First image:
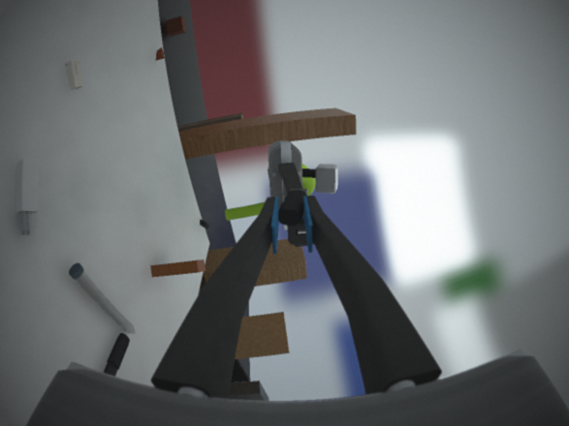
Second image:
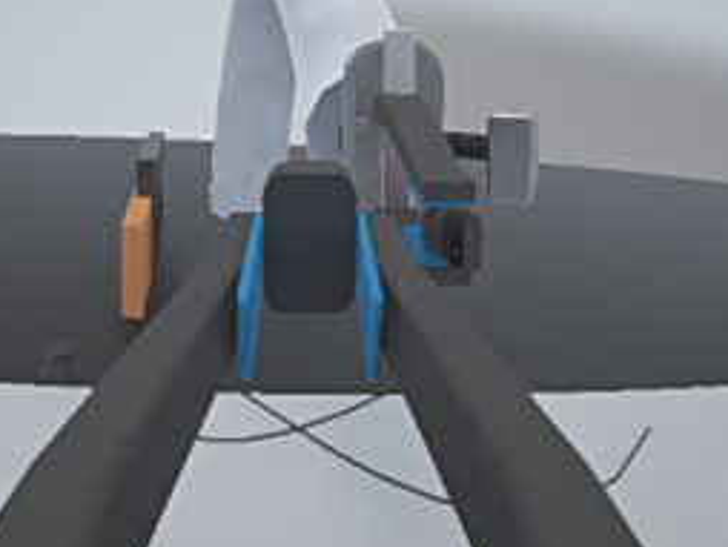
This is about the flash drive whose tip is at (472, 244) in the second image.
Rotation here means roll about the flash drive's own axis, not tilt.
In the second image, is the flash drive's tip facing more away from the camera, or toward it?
Toward

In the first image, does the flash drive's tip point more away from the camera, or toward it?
Away
